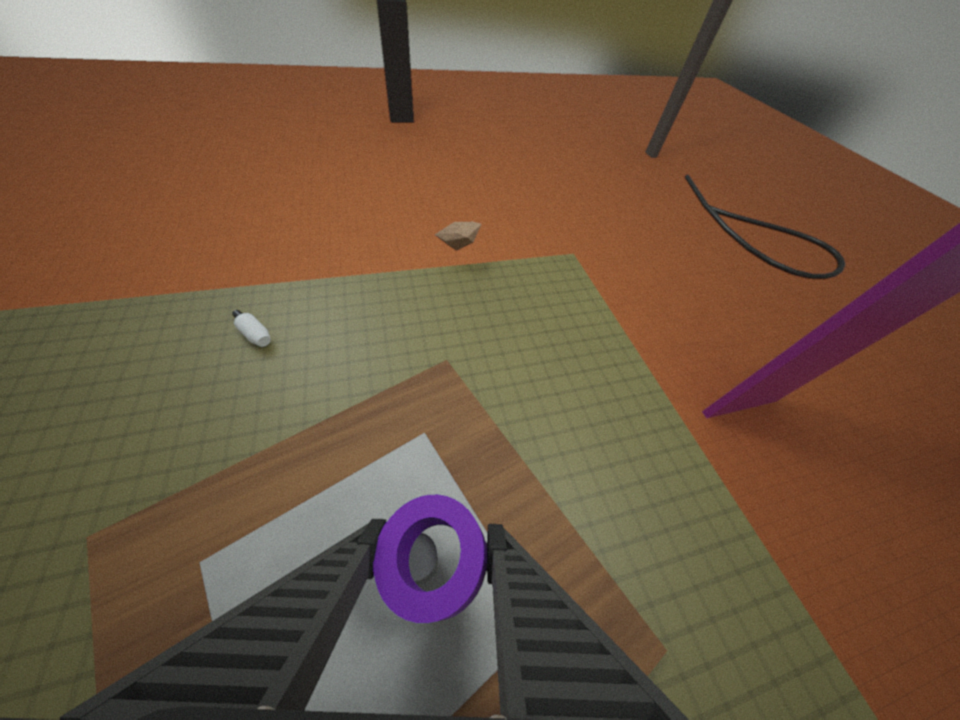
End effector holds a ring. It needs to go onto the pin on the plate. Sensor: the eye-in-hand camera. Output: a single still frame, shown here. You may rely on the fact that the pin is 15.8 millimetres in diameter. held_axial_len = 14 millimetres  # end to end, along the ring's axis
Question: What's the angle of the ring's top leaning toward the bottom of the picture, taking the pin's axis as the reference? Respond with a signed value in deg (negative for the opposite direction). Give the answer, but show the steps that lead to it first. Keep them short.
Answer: Lower end at (437, 557)
10 mm back along its center line: (431, 554)
If it were straight, that would be at (437, 554)
The difference has a component of 0.4 px toward the top of the picture
At about 3.51 px/mm, that's 0.4 / 3.51 = 0.1 mm
Its top leans asin(0.1 / 10) = 1° that way, so its lower end points toward the bottom of the picture
Answer: -1
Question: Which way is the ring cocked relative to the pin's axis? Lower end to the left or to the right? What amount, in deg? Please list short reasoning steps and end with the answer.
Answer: Lower end at (437, 557)
10 mm back along its center line: (431, 554)
If it were straight, that would be at (437, 554)
The difference has a component of 6.2 px to the left
At about 3.06 px/mm, that's 6.2 / 3.06 = 2.0 mm
Its top leans asin(2.0 / 10) = 12° that way, so its lower end points to the right
Answer: right, 12°
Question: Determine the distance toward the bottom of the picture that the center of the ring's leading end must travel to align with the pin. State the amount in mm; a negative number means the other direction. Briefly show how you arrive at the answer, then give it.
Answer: Lower end at (437, 557), pin at (415, 555)
Gap along the axis ≈ 8.1 mm
Pushed straight on, it lands at (438, 559)
Its miss has a component of 4.0 px toward the bottom of the picture
Scale that way ≈ 3.12 px/mm
Offset = 4.0 / 3.12 = 1.3 mm
Answer: -1.3
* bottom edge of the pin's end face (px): (413, 581)
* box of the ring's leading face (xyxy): [388, 504, 487, 621]
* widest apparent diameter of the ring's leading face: 118 px
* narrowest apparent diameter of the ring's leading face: 98 px
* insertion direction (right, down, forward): [-0.09, 0.58, 0.81]
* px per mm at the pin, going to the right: 2.7
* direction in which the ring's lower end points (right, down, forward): [0.11, 0.59, 0.80]
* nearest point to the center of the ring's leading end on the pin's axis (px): (414, 553)
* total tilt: 12°
